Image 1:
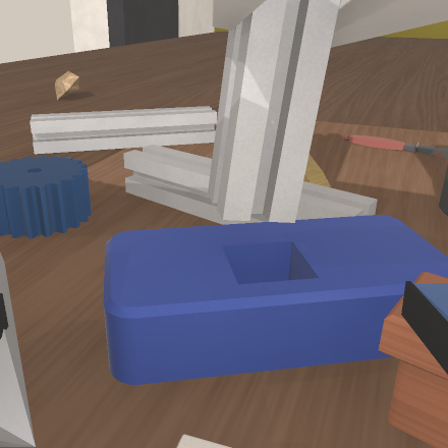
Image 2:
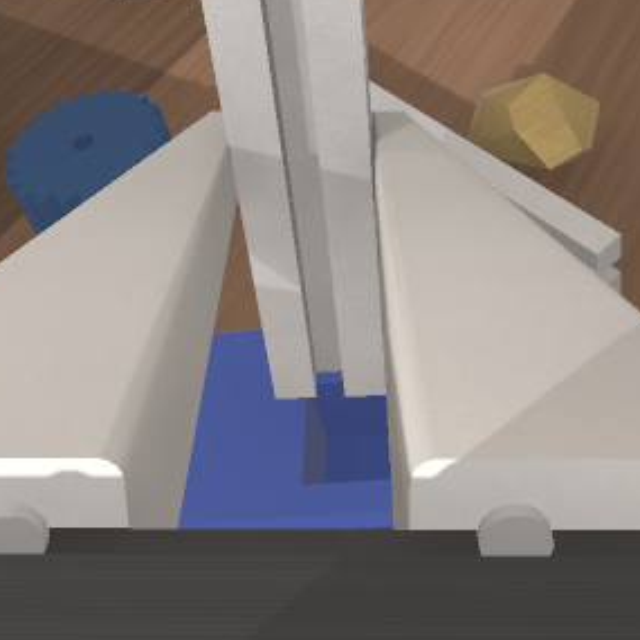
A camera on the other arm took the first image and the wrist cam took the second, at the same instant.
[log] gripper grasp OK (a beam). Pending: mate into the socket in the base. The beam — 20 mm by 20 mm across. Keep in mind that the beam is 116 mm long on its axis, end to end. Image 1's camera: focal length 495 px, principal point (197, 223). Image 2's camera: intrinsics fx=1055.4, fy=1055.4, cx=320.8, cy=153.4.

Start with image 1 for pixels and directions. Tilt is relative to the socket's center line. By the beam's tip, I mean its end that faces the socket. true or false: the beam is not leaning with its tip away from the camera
true
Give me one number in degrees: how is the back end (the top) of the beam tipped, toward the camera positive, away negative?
-4°
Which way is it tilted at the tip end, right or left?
left
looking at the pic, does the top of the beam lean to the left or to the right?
right
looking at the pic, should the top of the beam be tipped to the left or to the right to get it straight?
left
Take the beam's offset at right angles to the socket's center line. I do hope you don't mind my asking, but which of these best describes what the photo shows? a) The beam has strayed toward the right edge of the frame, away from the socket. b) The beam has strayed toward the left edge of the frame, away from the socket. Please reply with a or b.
b
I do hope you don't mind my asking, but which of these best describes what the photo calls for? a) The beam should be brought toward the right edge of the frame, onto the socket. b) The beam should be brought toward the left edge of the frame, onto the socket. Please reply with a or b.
a
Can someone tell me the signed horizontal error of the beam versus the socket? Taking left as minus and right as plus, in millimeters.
-6 mm
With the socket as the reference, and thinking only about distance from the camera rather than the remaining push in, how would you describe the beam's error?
Further from the camera than the target
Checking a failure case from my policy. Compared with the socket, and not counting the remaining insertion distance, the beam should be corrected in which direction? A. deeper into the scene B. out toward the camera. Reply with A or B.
B
